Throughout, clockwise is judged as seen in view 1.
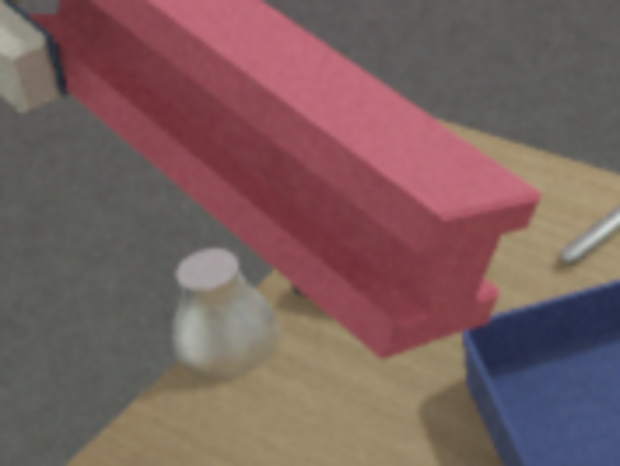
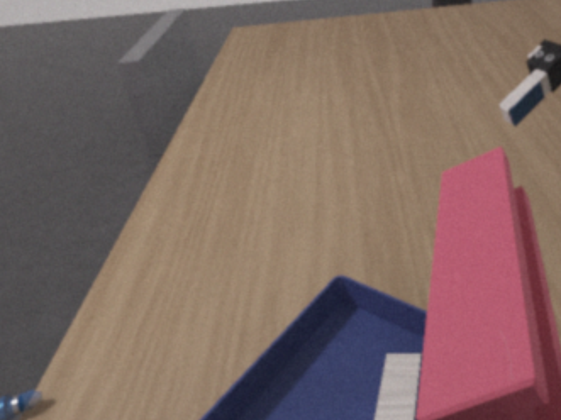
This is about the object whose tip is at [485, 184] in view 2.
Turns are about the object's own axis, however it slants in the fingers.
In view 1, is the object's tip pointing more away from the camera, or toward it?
Toward
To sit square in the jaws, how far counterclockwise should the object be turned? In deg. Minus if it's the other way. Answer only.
+25
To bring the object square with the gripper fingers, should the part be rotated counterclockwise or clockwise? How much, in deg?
Counterclockwise, 25 deg
